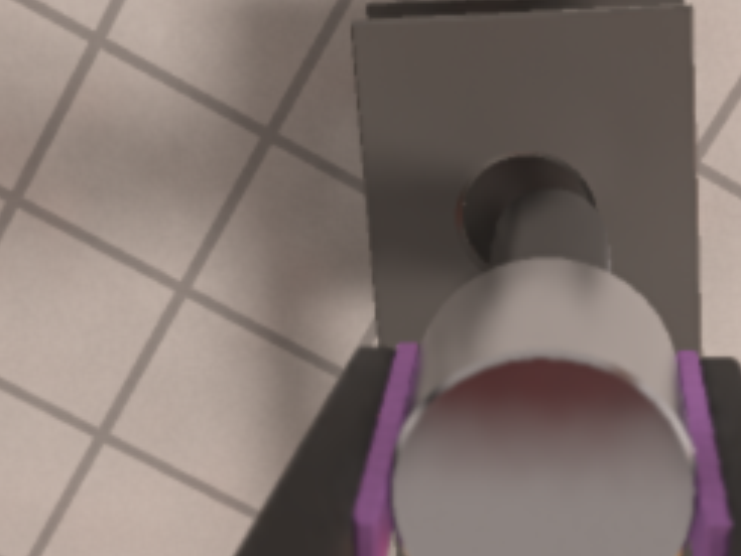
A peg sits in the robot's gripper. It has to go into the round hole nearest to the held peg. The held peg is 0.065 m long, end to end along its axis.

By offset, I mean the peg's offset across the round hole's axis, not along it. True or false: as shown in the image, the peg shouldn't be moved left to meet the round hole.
False
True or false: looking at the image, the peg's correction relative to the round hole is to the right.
False
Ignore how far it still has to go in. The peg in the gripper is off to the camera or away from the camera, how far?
Away from the camera, 1.6 mm.
